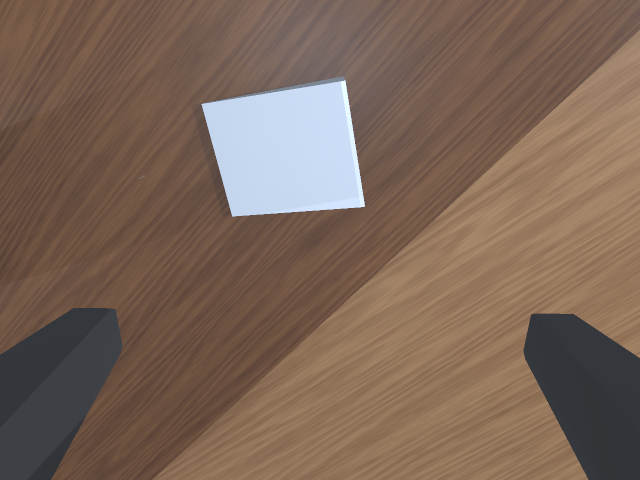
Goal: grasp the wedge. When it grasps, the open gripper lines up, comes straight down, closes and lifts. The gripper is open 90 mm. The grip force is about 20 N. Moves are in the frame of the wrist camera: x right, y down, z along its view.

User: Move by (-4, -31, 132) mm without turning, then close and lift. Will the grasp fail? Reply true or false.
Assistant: true

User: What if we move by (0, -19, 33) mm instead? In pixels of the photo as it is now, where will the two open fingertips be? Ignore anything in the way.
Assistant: (166, 240) and (478, 244)

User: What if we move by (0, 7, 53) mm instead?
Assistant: (186, 320) and (457, 323)
